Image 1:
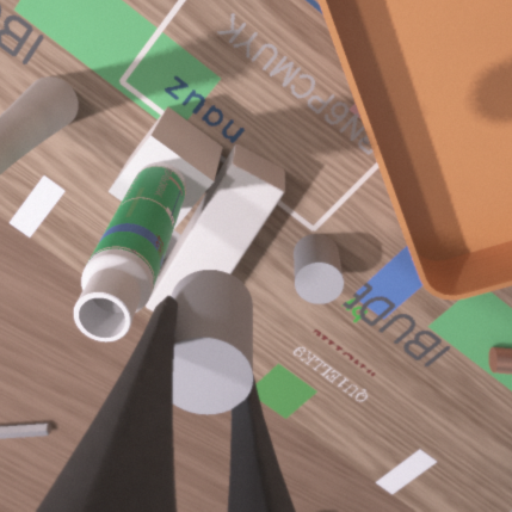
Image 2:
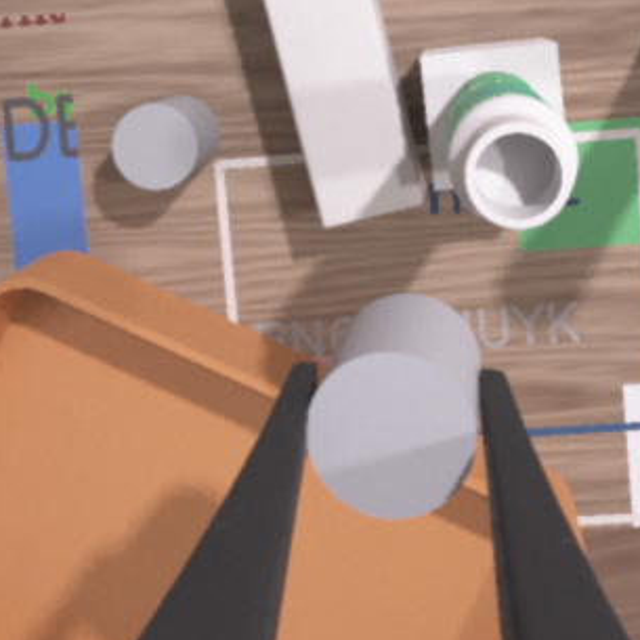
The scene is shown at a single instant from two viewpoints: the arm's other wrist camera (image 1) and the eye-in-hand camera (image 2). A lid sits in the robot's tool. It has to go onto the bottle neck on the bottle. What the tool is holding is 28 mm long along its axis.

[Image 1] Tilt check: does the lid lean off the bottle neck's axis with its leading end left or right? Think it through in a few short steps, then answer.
Leading end at (211, 304)
20 mm back along its center line: (206, 353)
If it were straight, that would be at (202, 351)
The difference has a component of 4.0 px right
At about 4.1 px/mm, that's 4.0 / 4.1 = 1.0 mm
Its tail end leans asin(1.0 / 20) = 3° that way, so its leading end points left
Answer: Left
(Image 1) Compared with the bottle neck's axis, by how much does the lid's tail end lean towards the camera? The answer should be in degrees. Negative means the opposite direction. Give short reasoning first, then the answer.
Leading end at (211, 304)
20 mm back along its center line: (206, 353)
If it were straight, that would be at (202, 351)
The difference has a component of 0.4 px away from the camera
At about 3.33 px/mm, that's 0.4 / 3.33 = 0.1 mm
Its tail end leans asin(0.1 / 20) = 0° that way
Answer: 0
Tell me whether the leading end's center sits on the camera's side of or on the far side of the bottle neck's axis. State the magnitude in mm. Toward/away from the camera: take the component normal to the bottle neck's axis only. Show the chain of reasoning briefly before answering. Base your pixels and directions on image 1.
Leading end at (211, 304), bottle neck at (102, 318)
Gap along the axis ≈ 3.8 mm
Pushed straight on, it lands at (212, 296)
Its miss has a component of 54.4 px towards the camera
Scale that way ≈ 2.91 px/mm
Offset = 54.4 / 2.91 = 18.7 mm
Answer: Camera's side, 18.7 mm
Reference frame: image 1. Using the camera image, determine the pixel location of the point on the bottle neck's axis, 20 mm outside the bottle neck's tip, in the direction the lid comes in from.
(81, 363)
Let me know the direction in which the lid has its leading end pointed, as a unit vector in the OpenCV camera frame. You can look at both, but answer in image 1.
[0.07, -0.38, 0.92]
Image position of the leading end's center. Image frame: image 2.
(409, 363)
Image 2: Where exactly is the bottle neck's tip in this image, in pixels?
(518, 176)
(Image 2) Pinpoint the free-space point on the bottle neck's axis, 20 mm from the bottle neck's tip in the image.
(526, 198)
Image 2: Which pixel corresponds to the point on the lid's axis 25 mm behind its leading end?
(393, 426)
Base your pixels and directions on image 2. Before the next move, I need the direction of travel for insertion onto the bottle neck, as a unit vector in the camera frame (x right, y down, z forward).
[0.05, -0.05, 1.00]
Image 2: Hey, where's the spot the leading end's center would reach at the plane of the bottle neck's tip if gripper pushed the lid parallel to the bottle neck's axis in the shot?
(410, 355)
